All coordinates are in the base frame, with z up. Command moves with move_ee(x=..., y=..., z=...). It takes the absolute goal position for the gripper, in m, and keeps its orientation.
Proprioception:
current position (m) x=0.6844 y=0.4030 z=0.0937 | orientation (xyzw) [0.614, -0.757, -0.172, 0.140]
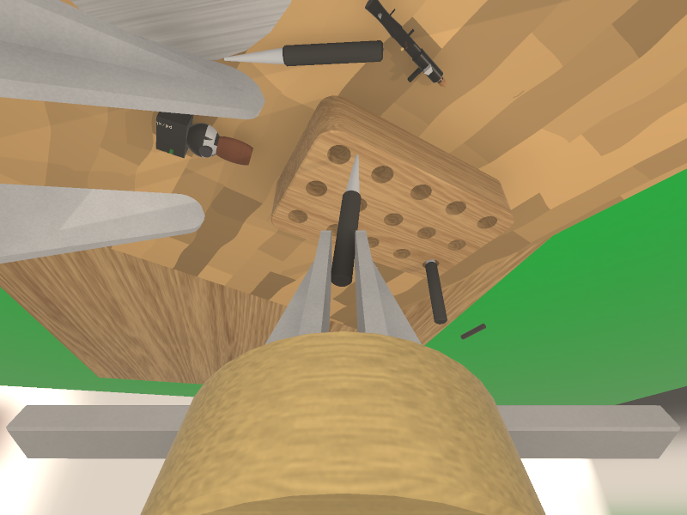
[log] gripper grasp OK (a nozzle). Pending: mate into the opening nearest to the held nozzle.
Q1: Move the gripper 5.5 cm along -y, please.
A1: move_ee(x=0.6844, y=0.3480, z=0.0937)
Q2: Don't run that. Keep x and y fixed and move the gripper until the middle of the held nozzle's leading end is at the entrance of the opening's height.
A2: move_ee(x=0.6844, y=0.4030, z=0.0928)
